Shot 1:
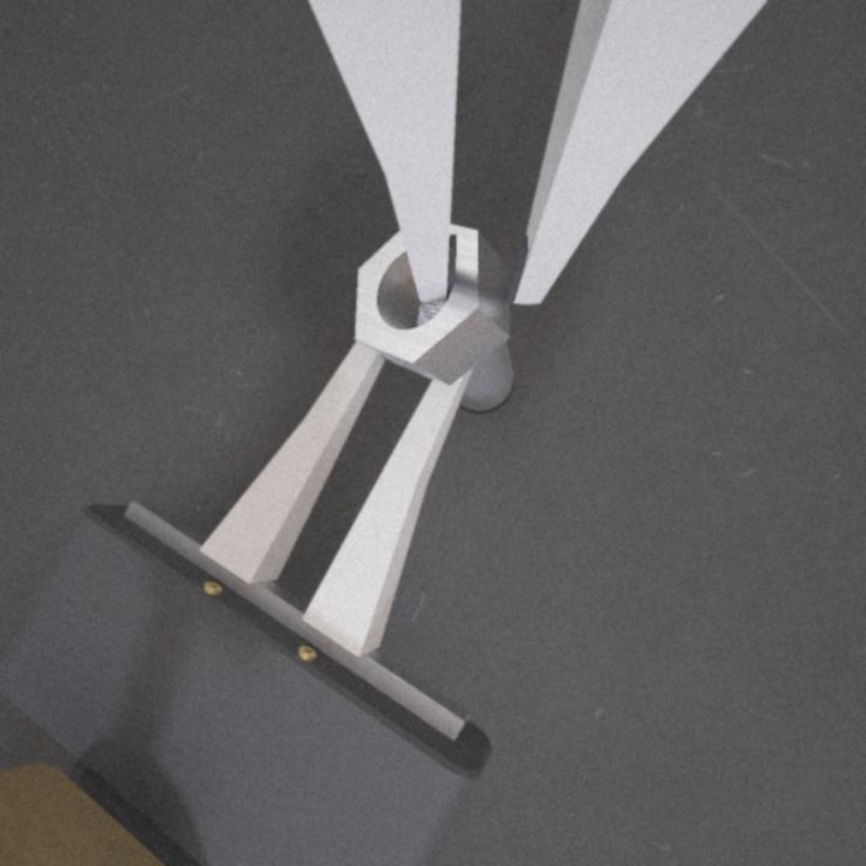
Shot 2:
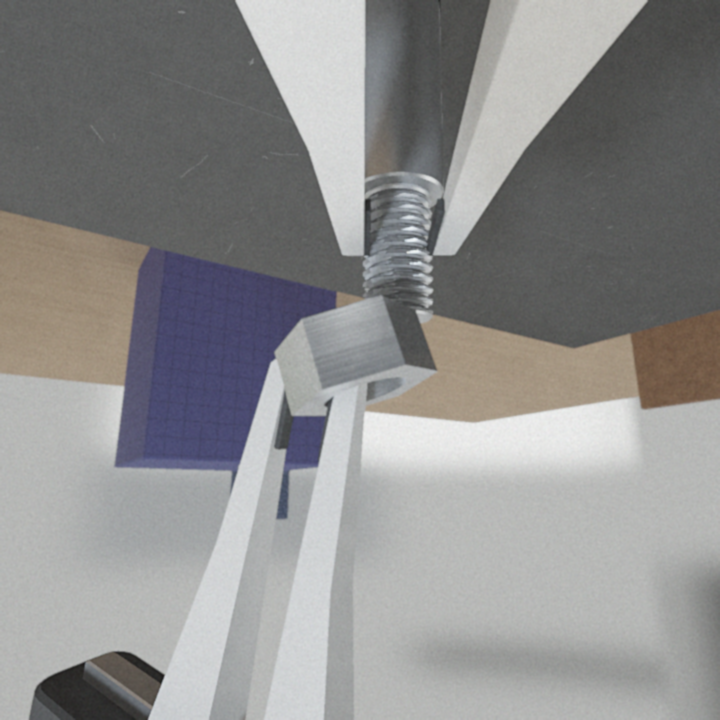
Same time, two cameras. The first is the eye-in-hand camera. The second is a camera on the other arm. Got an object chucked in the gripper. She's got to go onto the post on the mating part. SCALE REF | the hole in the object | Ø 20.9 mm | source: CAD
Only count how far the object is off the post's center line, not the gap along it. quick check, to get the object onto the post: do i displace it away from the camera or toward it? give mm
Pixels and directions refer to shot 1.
away from the camera, 20.4 mm

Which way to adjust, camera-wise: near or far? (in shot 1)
Far.

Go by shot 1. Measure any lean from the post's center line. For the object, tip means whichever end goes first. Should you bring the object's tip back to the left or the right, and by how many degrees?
The left, 17°

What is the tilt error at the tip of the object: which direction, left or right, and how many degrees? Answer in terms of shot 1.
Right, 17°

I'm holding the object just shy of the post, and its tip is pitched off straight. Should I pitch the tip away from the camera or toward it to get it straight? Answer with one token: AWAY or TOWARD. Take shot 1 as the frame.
AWAY
